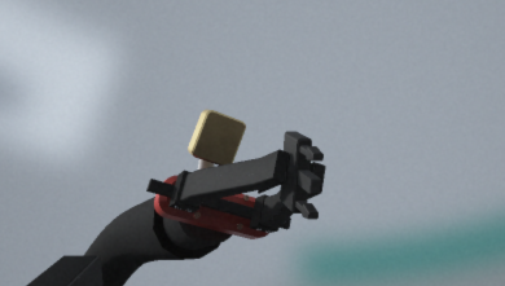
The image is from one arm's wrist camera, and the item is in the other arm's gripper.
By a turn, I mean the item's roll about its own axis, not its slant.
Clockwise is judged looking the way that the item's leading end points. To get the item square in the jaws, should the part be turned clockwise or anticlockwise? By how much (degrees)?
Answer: anticlockwise, 19°

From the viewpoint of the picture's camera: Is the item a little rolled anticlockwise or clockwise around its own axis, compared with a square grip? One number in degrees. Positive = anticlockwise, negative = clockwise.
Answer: 19

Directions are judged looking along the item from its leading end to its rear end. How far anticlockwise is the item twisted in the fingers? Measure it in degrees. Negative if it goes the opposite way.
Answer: 19
